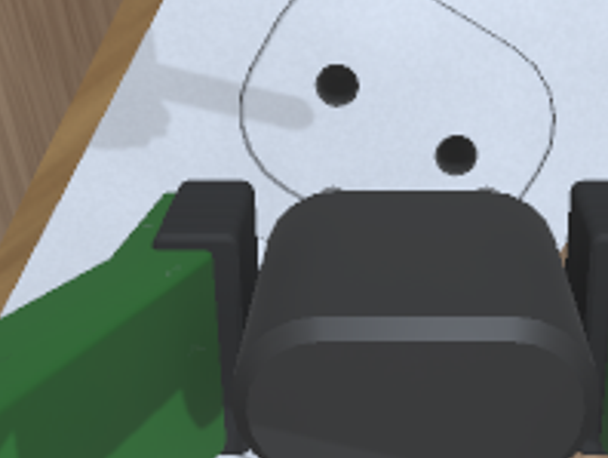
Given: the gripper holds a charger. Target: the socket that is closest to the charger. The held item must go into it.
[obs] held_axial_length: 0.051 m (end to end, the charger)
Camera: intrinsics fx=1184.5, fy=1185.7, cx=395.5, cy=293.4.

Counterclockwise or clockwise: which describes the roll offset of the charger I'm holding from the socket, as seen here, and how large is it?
Counterclockwise, 31.1°.
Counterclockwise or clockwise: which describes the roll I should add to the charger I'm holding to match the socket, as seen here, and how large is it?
Clockwise, 31.1°.
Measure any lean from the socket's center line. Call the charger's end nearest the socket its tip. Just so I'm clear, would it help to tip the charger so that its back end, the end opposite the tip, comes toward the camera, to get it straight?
Yes
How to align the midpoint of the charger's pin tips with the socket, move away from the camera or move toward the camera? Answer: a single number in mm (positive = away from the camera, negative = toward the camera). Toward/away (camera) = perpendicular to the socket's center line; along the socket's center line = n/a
-5.8
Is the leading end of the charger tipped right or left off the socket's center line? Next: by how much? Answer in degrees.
right, 0.8 degrees
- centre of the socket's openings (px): [397, 121]
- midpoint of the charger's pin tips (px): [409, 201]
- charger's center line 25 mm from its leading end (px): [411, 286]
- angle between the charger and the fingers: 0.0 degrees
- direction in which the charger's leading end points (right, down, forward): [0.00, -0.43, 0.90]
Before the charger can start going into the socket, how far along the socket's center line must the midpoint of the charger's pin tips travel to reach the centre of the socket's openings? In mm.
Can't tell exactly from nearly end-on: roughly 9 to 27 mm. A look from the side would help.
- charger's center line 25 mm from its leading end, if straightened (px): [414, 276]
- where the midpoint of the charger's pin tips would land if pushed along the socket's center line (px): [406, 161]
